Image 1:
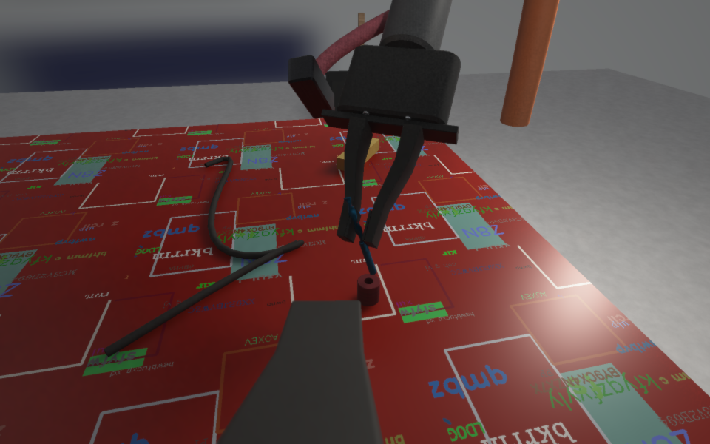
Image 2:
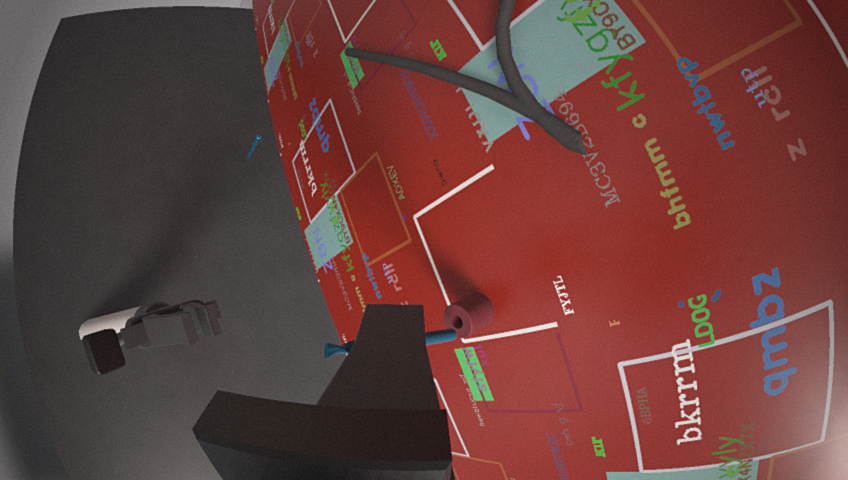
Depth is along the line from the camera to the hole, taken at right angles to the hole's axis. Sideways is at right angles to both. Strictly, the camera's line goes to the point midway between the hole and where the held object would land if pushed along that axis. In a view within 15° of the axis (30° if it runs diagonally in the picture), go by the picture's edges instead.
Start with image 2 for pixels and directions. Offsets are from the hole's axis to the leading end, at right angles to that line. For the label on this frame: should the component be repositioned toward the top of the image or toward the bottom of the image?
Top

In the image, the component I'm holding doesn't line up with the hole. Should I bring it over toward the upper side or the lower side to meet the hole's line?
upper

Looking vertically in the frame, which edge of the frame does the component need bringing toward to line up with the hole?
The top edge

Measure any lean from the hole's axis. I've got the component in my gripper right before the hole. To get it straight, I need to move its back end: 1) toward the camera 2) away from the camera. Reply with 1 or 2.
2

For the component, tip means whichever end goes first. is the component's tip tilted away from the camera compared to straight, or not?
yes

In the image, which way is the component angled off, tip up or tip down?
Tip down
